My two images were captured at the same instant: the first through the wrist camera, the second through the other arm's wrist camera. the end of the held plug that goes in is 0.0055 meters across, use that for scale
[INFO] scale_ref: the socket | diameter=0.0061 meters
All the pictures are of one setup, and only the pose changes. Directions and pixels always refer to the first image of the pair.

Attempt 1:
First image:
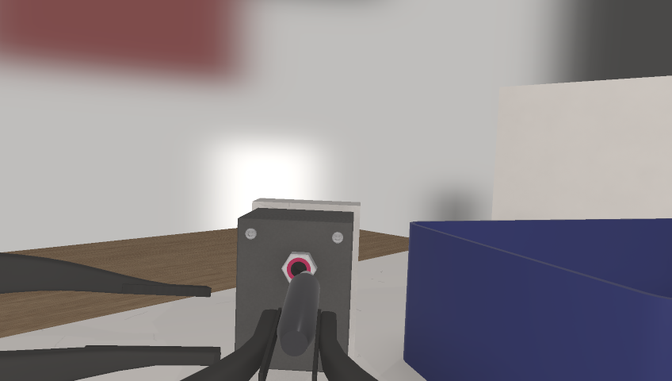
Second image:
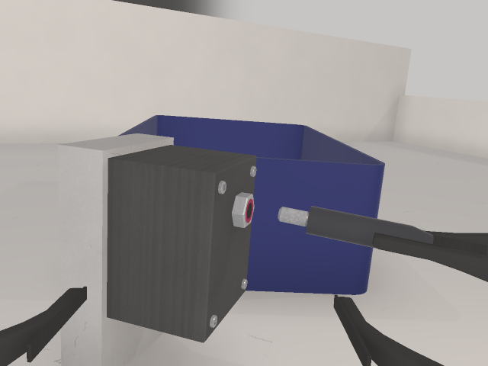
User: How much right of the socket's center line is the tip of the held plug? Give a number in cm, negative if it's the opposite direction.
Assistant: +0.39

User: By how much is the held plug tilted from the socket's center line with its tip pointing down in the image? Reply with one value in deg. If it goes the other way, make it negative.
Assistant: -3

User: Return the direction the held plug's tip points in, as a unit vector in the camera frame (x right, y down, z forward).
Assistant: [0.00, -0.13, 0.99]

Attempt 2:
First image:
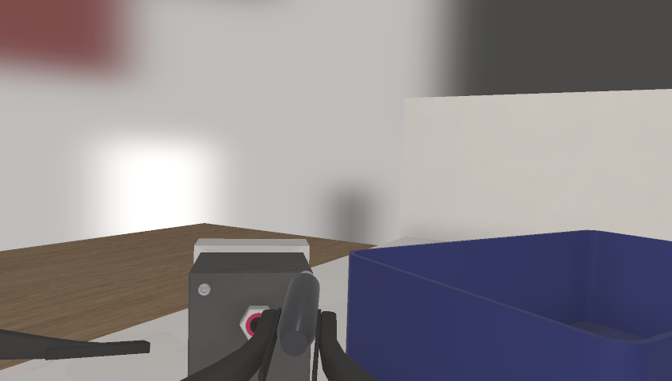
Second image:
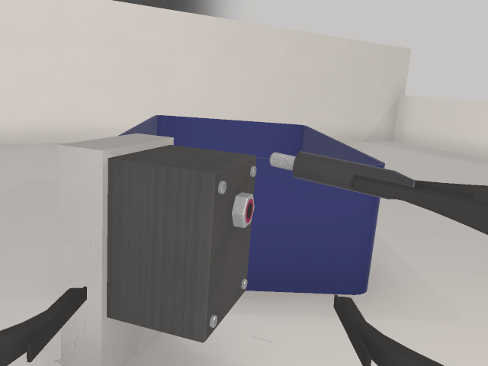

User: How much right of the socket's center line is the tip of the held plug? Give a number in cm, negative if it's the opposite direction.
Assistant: +1.93

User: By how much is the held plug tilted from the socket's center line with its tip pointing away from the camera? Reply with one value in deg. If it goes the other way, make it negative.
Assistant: -2

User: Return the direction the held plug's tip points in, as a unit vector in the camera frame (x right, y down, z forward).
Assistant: [0.00, -0.13, 0.99]

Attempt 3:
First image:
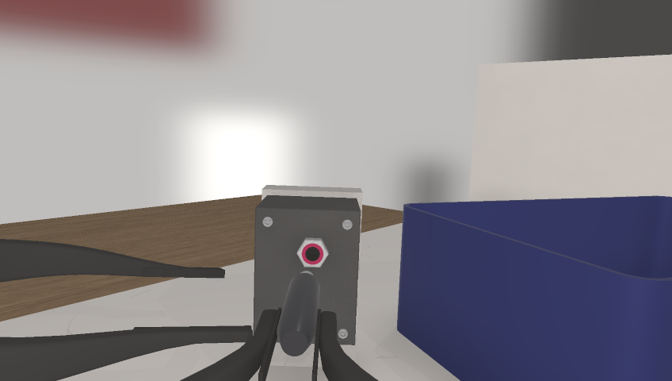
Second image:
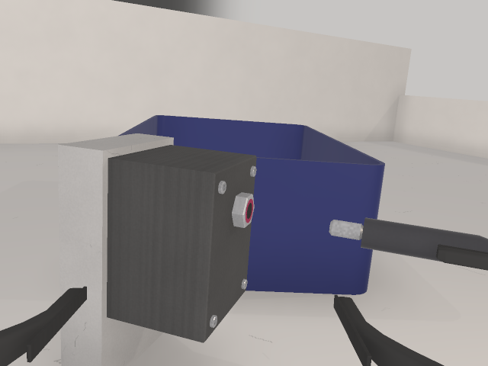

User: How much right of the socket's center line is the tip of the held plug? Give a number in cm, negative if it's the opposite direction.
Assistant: -0.08

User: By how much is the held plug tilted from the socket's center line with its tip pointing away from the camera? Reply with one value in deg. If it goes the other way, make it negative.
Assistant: 0

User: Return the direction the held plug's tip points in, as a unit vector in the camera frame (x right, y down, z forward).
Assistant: [0.00, -0.13, 0.99]

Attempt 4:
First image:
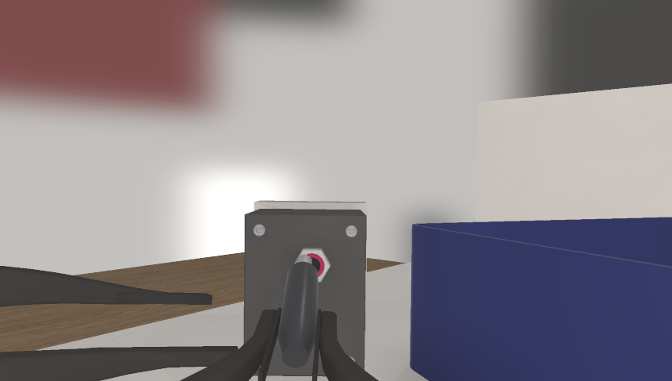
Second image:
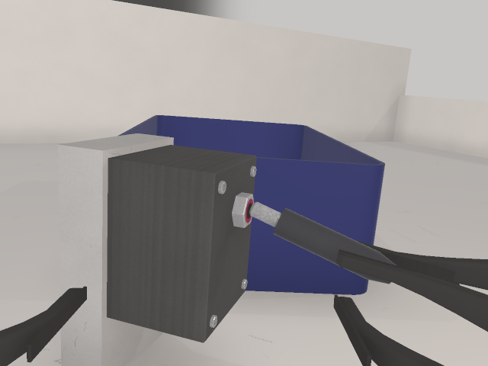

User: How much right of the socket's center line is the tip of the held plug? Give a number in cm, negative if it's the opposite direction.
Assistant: -0.26

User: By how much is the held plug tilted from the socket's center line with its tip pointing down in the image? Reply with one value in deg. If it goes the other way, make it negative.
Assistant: -17

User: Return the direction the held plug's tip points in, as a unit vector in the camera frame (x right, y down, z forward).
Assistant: [-0.02, -0.31, 0.95]

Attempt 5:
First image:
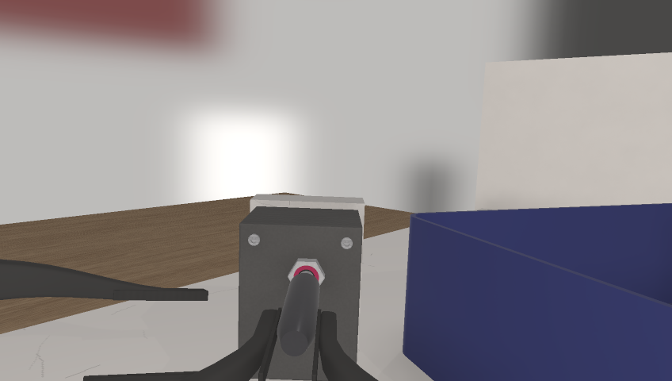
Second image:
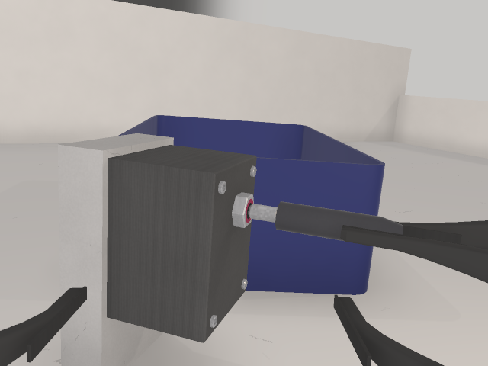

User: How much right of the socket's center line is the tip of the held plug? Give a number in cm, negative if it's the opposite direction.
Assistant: +0.01

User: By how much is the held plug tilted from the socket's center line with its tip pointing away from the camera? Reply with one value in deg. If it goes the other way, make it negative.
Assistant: 0

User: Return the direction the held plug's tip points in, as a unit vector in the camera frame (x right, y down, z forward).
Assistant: [0.00, -0.13, 0.99]
